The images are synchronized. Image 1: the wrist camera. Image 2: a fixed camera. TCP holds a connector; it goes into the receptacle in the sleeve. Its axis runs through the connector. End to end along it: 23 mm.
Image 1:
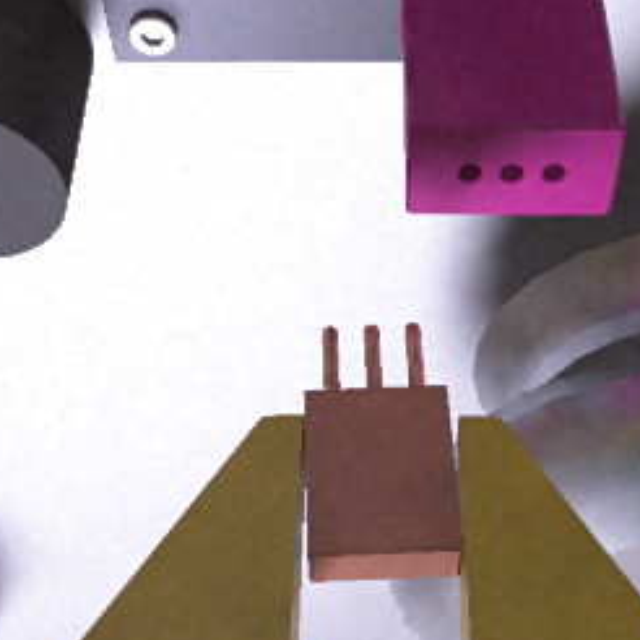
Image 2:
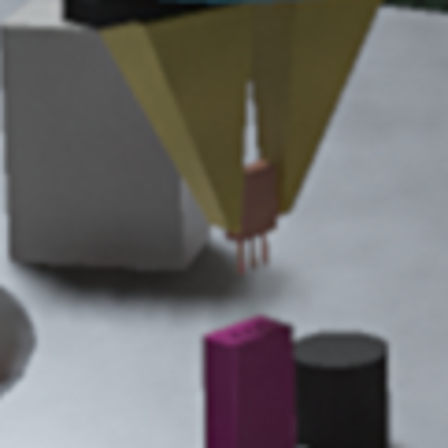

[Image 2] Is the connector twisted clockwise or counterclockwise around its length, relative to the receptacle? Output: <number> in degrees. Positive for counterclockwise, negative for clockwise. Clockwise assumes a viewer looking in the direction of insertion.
0

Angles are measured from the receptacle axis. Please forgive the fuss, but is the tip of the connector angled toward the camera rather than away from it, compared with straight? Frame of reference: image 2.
No

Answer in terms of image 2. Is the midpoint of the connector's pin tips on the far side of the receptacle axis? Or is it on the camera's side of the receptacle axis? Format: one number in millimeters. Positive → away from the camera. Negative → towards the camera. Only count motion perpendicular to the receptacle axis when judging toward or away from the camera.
15.3

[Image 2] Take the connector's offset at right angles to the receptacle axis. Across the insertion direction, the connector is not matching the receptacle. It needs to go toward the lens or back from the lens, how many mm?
Toward the lens, 15.3 mm.

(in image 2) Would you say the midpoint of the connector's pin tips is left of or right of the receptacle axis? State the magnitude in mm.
1.6 mm right

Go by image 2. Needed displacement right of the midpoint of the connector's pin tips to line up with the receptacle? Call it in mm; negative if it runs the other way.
-1.6
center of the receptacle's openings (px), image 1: (512, 174)
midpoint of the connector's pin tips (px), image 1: (371, 329)
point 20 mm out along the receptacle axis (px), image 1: (530, 367)
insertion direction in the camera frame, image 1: [0.00, -0.78, 0.62]
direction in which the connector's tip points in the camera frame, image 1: [-0.04, -0.78, 0.62]
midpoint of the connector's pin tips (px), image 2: (253, 267)
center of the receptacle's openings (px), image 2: (247, 329)
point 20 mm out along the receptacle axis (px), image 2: (245, 239)
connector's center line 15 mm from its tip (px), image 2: (250, 202)
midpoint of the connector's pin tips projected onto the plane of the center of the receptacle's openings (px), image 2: (254, 305)
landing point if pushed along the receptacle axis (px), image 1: (370, 253)

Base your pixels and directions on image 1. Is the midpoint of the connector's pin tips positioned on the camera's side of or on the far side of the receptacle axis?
far side

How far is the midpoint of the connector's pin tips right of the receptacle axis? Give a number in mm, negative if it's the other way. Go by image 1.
-12.4

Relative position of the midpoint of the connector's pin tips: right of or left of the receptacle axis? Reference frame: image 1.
left
